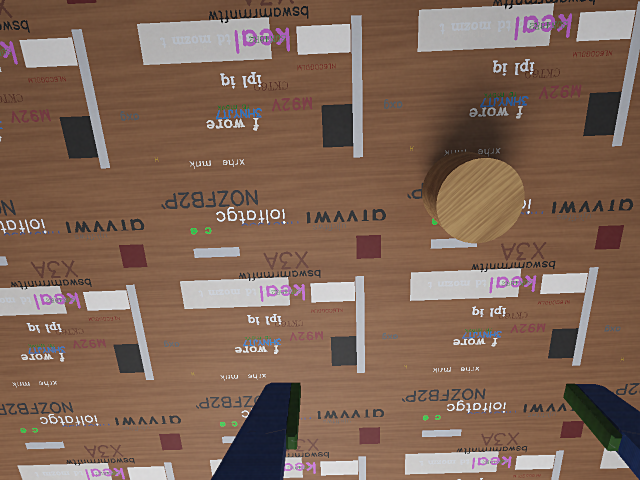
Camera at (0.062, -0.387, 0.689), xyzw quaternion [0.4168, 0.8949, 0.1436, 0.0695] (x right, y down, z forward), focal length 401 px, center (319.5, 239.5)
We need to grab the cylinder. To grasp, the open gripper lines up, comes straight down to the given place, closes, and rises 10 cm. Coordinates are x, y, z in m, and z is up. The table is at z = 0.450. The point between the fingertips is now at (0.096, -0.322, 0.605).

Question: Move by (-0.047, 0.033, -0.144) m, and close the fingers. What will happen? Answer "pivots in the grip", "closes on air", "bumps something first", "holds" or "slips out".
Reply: holds

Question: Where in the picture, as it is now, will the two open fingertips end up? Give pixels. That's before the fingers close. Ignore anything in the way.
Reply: (408, 202) and (522, 203)

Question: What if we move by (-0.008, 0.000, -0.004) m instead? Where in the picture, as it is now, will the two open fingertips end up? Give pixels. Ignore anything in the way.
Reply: (321, 356) and (579, 357)

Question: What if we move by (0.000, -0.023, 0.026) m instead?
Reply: (193, 414) and (562, 415)

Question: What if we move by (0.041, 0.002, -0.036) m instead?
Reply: (238, 395) and (420, 396)
